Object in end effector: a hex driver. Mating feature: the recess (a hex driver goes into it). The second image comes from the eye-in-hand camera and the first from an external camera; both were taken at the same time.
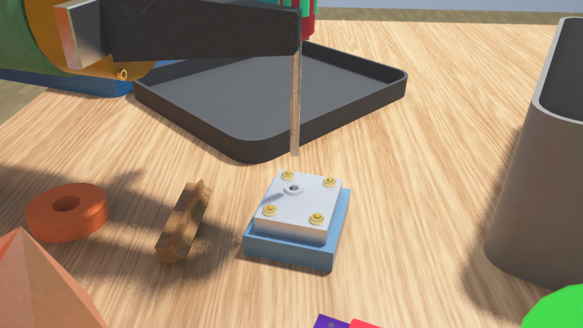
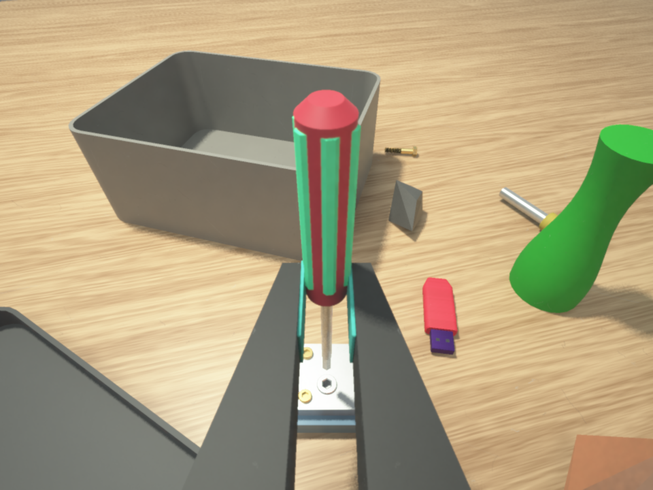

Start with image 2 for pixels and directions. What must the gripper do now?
It's lined up and straight, so slide it straight in.
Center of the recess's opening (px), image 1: (293, 187)
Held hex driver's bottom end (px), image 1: (294, 154)
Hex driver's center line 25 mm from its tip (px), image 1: (295, 103)
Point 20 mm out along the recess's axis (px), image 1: (294, 150)
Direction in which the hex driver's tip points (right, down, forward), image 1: [-0.02, 0.85, 0.53]
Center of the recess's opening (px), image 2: (326, 383)
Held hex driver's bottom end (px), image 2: (326, 366)
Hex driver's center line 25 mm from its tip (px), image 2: (326, 336)
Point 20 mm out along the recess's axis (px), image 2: (326, 363)
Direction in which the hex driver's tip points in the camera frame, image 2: [0.00, 0.69, 0.73]
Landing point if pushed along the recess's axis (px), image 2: (326, 383)
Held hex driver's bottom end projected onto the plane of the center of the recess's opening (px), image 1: (293, 187)
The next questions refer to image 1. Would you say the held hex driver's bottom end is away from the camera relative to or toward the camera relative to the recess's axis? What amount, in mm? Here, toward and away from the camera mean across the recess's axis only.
0.1 mm away
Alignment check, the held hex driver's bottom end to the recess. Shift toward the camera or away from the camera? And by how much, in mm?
0.1 mm toward
